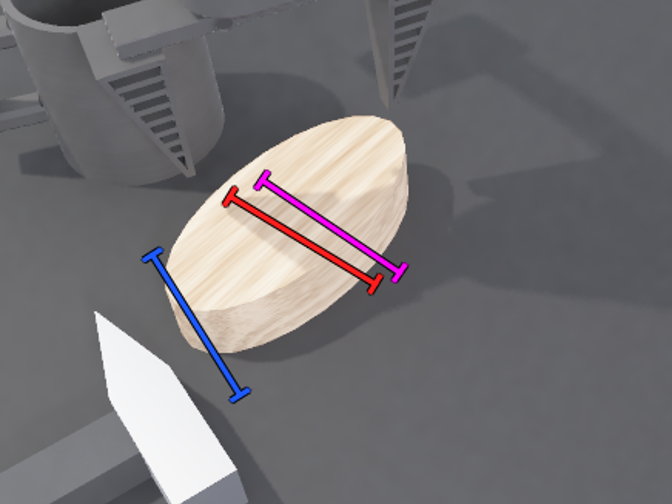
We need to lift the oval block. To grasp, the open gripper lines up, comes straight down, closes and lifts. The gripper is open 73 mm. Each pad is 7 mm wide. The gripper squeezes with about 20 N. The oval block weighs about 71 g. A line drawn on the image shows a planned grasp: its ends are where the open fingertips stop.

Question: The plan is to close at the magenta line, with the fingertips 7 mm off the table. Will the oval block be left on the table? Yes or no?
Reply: No
